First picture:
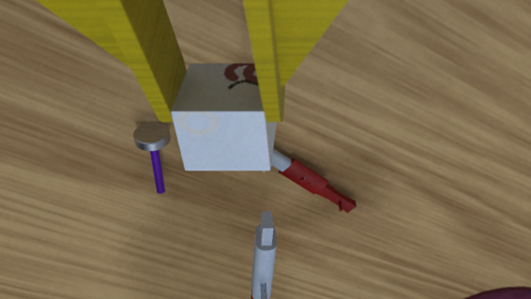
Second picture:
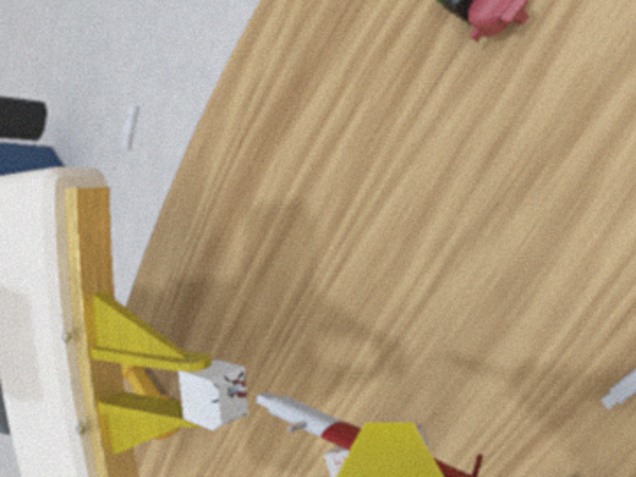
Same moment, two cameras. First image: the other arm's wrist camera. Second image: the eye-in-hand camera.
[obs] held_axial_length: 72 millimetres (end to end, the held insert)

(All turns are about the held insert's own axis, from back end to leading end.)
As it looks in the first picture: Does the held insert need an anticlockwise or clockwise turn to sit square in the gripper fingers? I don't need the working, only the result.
clockwise
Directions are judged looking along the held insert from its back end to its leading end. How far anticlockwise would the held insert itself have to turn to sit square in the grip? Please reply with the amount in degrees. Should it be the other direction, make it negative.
+9
